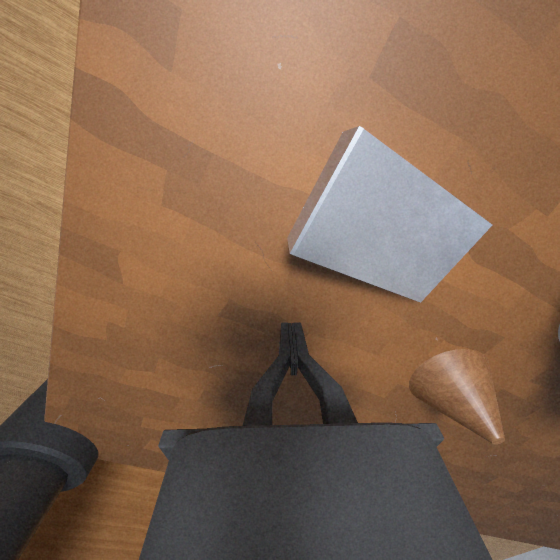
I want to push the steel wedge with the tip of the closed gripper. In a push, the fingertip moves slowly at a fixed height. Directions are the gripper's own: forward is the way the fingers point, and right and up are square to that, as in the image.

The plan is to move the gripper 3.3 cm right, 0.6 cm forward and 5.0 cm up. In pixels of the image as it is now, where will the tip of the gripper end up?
(355, 253)

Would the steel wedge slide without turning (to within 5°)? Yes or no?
Yes

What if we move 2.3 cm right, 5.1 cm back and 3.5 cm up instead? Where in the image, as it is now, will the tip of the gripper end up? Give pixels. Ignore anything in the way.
(366, 363)

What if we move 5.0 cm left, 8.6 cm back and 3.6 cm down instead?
(178, 548)

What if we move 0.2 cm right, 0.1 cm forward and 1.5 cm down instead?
(293, 343)

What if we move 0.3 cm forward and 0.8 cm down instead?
(290, 333)
